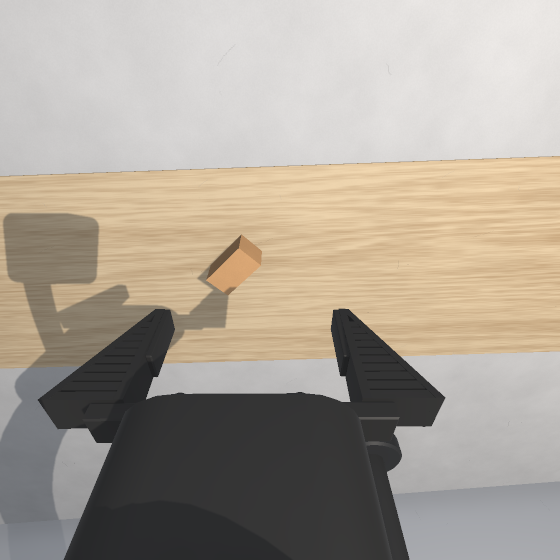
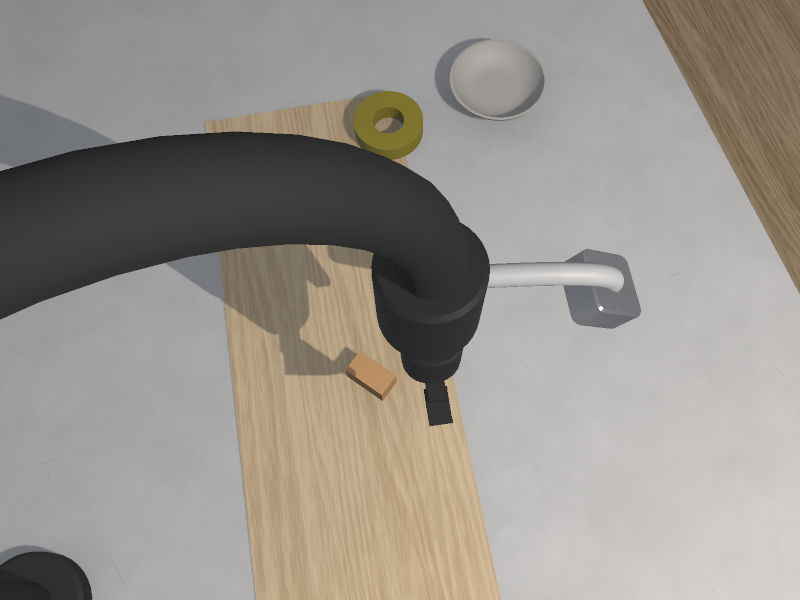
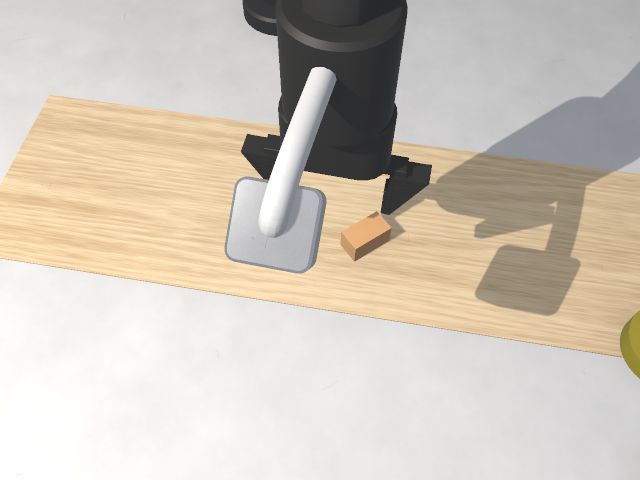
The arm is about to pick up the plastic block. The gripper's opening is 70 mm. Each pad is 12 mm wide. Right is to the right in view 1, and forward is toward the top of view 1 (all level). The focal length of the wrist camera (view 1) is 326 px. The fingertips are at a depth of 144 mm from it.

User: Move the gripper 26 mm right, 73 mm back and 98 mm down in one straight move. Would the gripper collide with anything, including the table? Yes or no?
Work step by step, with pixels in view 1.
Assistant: Path of the gripper's tip: (252, 319) to (295, 305)
Height above the table: 126 mm to 28 mm
Nothing is in the way.
Answer: No

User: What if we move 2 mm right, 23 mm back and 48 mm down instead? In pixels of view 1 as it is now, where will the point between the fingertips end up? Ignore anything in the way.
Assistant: (261, 293)

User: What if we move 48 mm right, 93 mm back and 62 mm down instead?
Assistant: (325, 355)

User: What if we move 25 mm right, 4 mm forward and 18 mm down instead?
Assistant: (307, 287)

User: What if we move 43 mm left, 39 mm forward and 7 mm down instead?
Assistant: (138, 232)

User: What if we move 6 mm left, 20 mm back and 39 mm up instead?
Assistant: (233, 427)

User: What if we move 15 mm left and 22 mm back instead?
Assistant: (223, 353)

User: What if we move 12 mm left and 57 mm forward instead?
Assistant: (209, 195)

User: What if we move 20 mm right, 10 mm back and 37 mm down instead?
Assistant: (294, 287)
